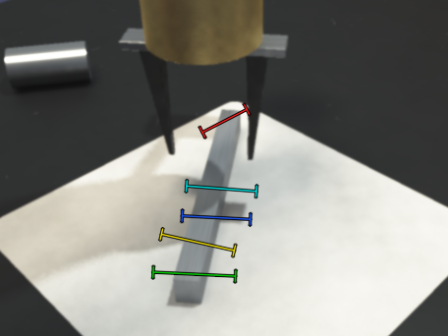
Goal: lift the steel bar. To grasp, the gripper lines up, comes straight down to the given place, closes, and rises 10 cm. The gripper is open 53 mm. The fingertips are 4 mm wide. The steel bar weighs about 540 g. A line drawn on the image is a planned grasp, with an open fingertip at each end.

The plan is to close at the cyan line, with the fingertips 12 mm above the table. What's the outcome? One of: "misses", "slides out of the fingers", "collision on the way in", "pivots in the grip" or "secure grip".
secure grip
